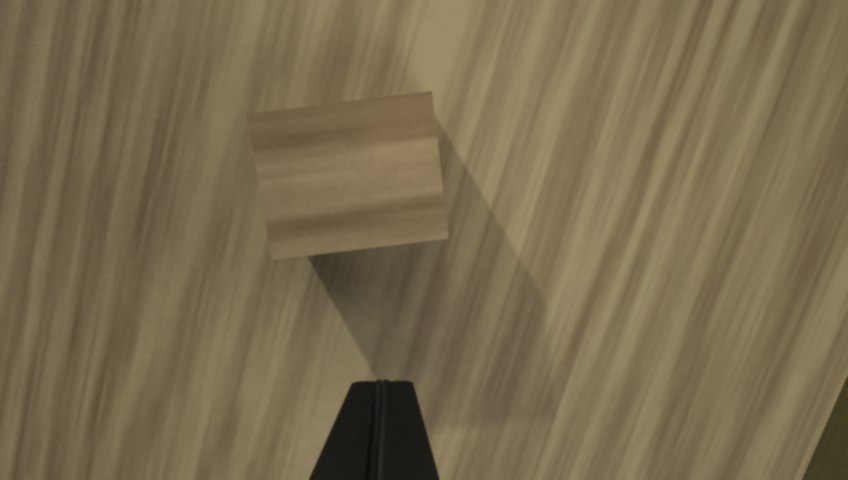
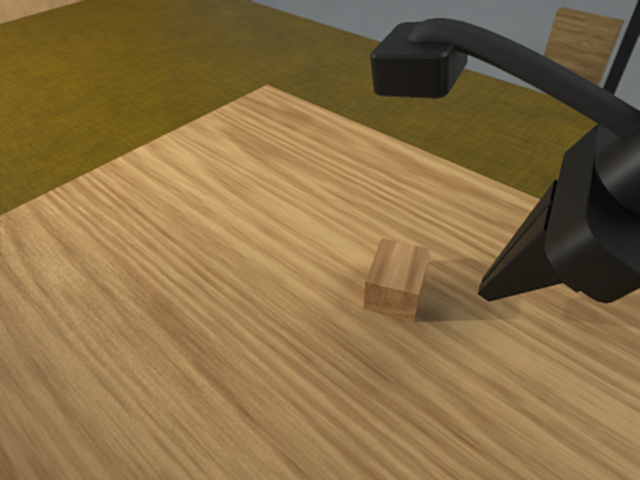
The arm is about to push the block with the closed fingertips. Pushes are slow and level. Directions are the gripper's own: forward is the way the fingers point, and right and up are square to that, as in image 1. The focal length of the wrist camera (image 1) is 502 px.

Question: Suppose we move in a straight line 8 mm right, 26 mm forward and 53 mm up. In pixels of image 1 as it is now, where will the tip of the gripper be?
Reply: [407, 184]

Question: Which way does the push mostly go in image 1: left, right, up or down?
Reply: up

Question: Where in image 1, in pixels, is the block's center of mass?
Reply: [356, 175]

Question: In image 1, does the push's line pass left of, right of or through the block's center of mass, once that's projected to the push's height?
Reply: Right of it

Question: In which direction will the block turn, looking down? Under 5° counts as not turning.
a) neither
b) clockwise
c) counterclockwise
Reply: c

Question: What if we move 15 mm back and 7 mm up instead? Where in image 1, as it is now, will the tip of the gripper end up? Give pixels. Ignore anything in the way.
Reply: [379, 421]

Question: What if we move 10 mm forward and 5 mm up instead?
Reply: [384, 350]

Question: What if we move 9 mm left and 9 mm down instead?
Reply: [353, 408]

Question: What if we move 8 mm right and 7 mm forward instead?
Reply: [410, 370]

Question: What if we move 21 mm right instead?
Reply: [455, 388]
